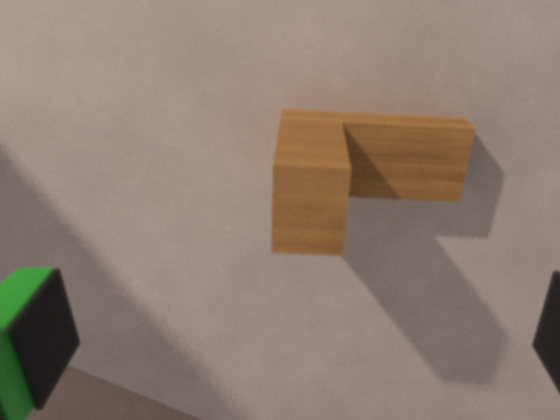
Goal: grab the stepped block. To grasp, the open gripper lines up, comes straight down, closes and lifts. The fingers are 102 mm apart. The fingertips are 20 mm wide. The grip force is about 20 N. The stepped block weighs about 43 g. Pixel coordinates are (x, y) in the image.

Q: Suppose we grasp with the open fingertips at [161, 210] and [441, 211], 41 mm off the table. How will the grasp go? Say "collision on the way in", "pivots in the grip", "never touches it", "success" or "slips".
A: success
